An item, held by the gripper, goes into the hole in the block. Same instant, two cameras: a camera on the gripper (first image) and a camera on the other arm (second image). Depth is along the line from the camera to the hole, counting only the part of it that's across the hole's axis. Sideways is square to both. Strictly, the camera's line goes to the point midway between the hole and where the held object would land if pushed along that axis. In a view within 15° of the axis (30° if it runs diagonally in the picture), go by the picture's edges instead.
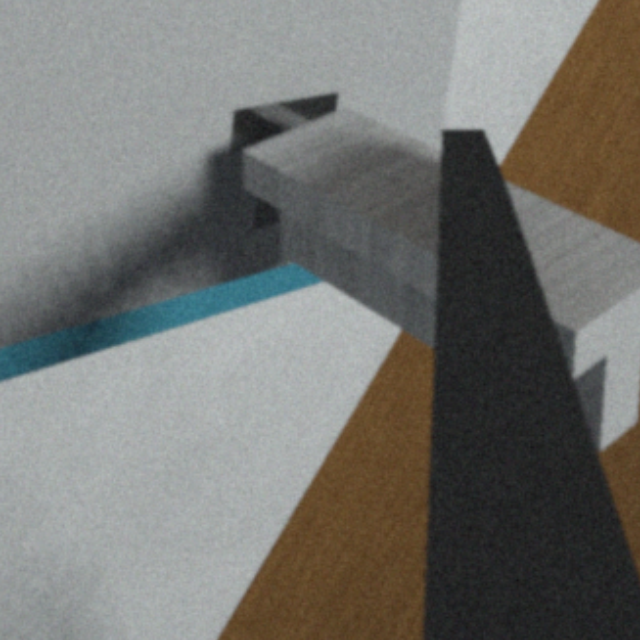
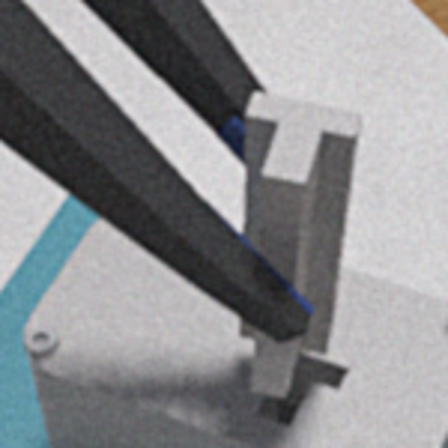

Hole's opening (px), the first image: (280, 163)
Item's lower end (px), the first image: (298, 187)
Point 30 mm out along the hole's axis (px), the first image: (438, 255)
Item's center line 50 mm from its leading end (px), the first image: (618, 364)
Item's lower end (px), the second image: (278, 359)
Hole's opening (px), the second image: (290, 386)
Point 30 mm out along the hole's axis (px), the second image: (296, 275)
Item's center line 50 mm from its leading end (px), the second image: (296, 143)
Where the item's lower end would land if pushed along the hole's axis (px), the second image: (277, 383)
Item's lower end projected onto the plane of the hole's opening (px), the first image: (265, 167)

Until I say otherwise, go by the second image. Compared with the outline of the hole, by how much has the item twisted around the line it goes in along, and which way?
Anticlockwise, 10°.

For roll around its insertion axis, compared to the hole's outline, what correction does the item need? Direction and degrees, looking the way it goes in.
Clockwise 10°

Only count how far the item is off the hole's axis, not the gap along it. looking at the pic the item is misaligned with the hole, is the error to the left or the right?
to the left

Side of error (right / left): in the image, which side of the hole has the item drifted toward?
Left

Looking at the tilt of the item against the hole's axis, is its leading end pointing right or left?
Left

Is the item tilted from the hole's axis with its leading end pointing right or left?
Left

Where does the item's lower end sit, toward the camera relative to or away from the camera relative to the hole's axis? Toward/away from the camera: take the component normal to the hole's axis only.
Away

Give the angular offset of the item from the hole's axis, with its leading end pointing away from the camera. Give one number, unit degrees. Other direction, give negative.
0
